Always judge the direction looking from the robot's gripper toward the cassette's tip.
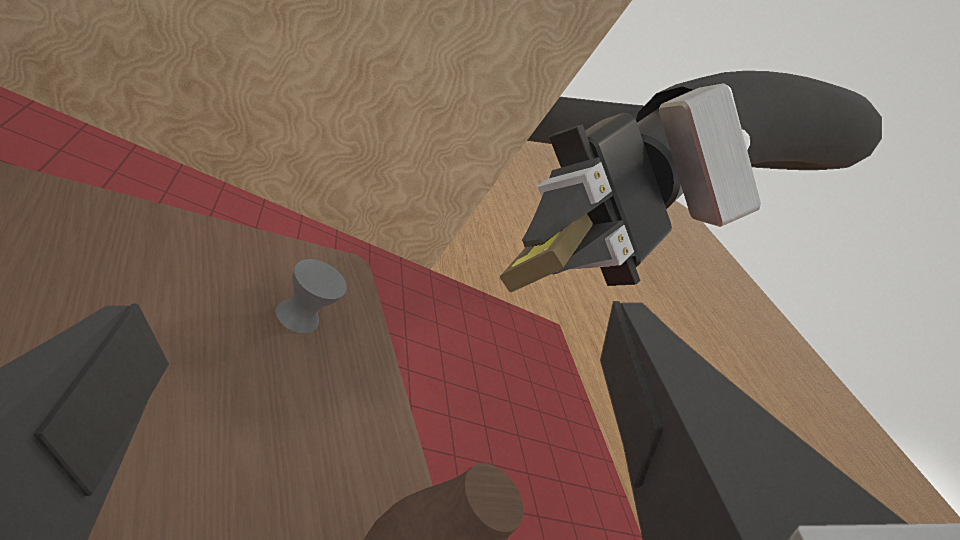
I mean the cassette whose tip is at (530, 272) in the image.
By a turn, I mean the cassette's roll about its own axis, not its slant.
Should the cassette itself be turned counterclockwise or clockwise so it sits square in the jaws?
counterclockwise
